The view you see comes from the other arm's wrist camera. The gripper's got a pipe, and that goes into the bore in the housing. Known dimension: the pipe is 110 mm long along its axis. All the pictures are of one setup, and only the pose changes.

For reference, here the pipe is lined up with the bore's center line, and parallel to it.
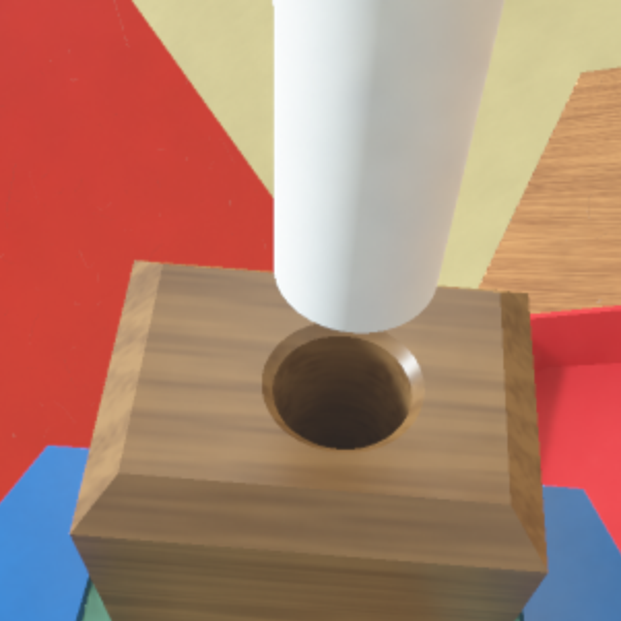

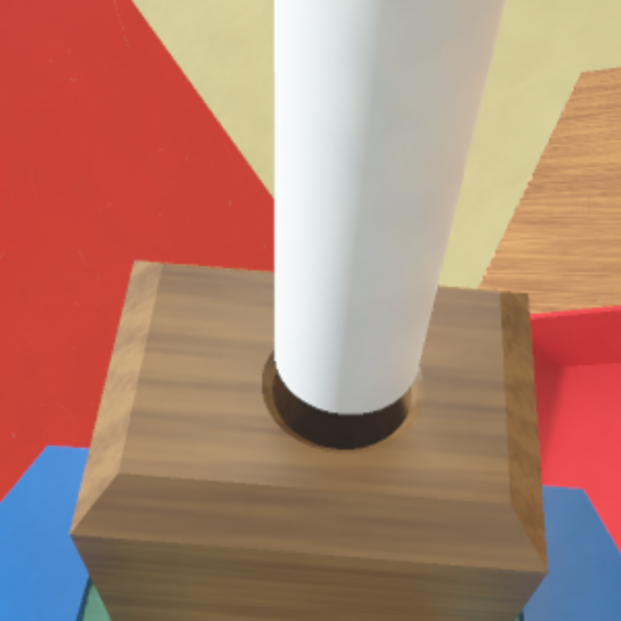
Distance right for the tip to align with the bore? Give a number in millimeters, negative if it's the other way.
0.0
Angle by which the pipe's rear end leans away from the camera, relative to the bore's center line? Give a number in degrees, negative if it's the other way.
0.0
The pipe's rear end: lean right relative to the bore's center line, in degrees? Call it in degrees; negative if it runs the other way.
0.0
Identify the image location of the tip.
[347, 354]
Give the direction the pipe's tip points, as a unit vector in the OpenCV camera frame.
[-0.05, 0.48, 0.87]

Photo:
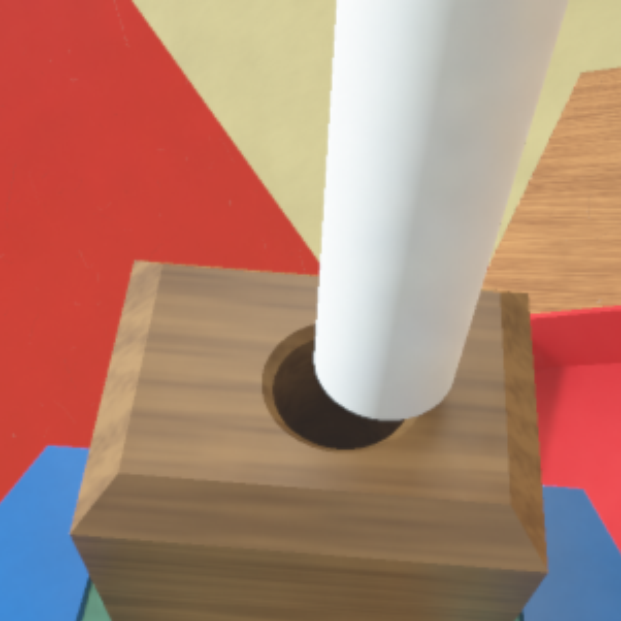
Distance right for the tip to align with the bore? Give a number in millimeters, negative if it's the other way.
-2.0
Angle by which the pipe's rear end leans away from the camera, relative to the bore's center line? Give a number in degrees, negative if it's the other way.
0.0
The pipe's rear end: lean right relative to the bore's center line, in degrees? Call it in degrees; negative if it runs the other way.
0.0
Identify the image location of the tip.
[385, 361]
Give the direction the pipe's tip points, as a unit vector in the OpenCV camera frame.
[-0.05, 0.48, 0.87]

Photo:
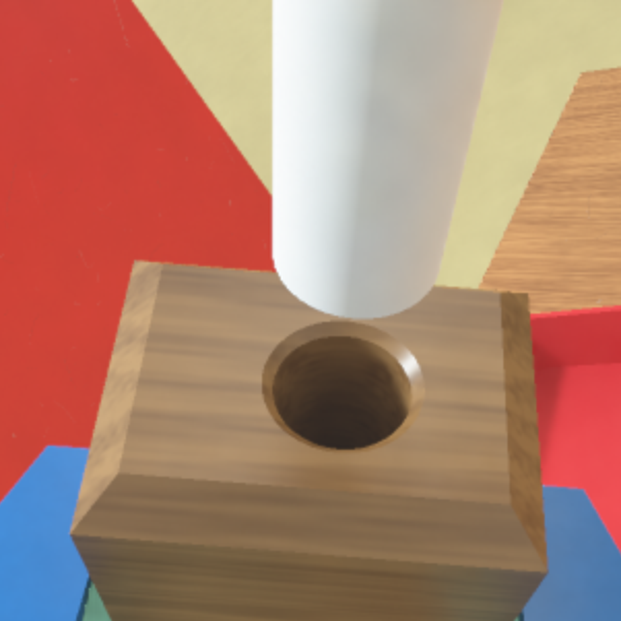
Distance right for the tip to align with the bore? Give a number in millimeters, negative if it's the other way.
0.0
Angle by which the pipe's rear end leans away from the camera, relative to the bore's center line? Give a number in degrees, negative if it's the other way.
0.2
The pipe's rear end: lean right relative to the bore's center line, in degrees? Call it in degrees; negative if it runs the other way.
0.1
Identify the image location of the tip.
[357, 254]
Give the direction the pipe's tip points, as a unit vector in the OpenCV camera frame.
[-0.05, 0.49, 0.87]

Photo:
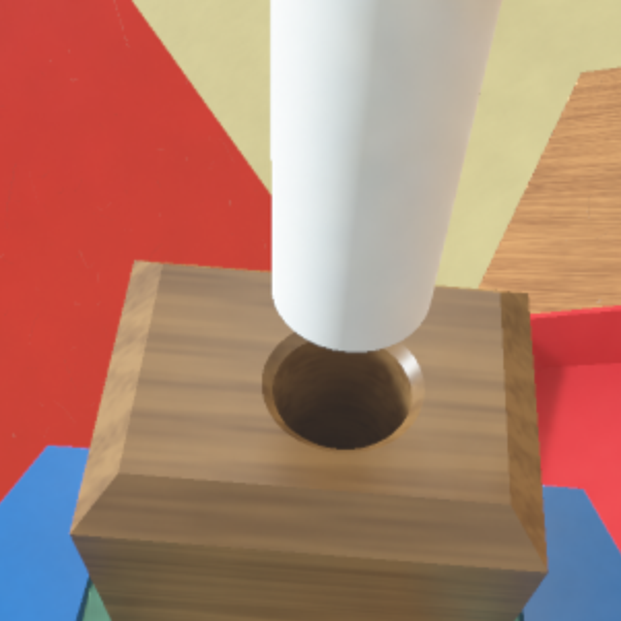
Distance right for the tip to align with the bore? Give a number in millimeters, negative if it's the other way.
0.1
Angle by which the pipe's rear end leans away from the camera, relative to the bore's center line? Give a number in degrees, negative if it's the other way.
-0.1
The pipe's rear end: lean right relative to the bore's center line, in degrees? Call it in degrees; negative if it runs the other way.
0.1
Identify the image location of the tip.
[351, 288]
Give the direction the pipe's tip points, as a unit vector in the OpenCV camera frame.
[-0.05, 0.48, 0.87]

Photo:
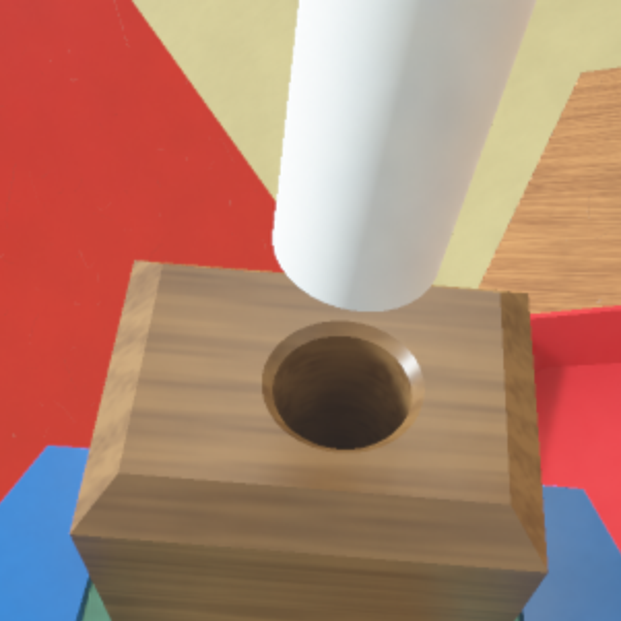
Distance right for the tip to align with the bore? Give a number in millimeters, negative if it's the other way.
0.1
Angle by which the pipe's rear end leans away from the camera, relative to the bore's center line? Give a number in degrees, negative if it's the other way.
-0.2
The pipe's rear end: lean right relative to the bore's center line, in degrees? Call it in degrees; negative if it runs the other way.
5.0
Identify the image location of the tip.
[357, 245]
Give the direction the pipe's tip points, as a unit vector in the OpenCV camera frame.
[-0.13, 0.47, 0.87]

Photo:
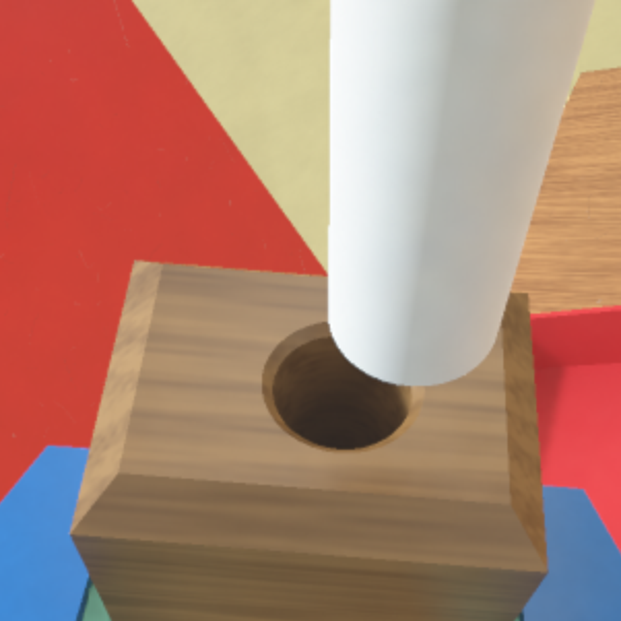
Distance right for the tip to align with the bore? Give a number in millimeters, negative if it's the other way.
-2.8
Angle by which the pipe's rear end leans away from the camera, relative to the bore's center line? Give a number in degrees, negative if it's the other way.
-2.9
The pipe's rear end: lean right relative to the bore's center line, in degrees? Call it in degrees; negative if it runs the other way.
-2.5
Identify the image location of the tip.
[413, 315]
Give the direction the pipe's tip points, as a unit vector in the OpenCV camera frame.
[0.00, 0.45, 0.89]
